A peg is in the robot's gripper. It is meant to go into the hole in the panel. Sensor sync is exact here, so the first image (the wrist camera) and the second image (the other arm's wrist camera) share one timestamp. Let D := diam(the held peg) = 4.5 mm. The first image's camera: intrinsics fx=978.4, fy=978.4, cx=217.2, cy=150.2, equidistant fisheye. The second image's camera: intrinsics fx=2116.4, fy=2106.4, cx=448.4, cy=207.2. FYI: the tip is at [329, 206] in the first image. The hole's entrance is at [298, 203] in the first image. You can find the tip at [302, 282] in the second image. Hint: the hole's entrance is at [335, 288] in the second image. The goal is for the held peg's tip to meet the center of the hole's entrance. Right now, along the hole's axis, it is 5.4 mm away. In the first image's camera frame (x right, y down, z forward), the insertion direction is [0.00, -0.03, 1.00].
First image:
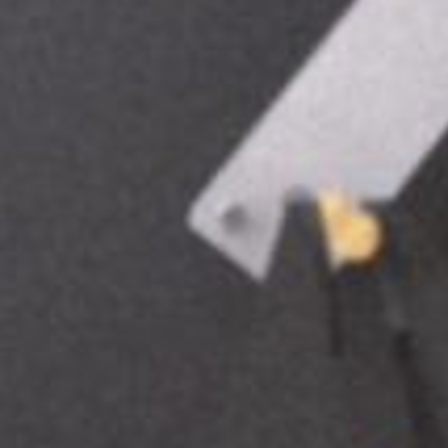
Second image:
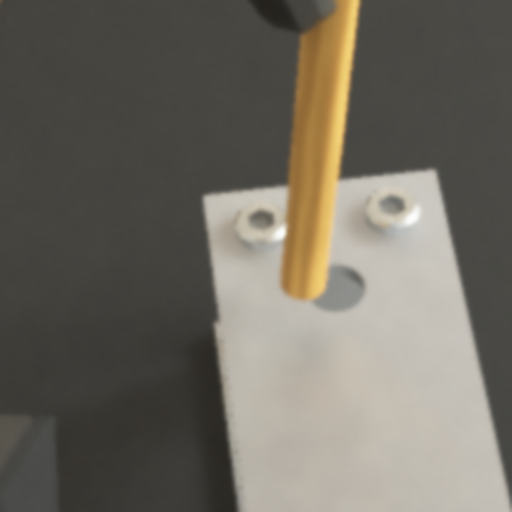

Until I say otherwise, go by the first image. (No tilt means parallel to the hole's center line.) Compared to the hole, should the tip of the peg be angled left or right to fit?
Left.
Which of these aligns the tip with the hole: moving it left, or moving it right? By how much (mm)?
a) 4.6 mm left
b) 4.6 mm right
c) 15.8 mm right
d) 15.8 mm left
a
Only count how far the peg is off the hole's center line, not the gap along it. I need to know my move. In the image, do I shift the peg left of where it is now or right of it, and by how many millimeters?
Left of it, 4.6 mm
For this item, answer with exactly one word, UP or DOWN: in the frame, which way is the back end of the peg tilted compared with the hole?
UP
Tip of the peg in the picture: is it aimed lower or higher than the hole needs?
lower
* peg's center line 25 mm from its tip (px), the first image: [336, 214]
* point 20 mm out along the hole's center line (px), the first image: [309, 214]
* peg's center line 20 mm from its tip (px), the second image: [316, 145]
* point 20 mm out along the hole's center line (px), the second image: [334, 160]
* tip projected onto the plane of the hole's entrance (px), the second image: [303, 314]
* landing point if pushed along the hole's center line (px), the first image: [325, 203]
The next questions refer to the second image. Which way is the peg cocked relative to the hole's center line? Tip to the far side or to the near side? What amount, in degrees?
1° to the near side
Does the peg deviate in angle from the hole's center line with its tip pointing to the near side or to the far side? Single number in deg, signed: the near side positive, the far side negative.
1
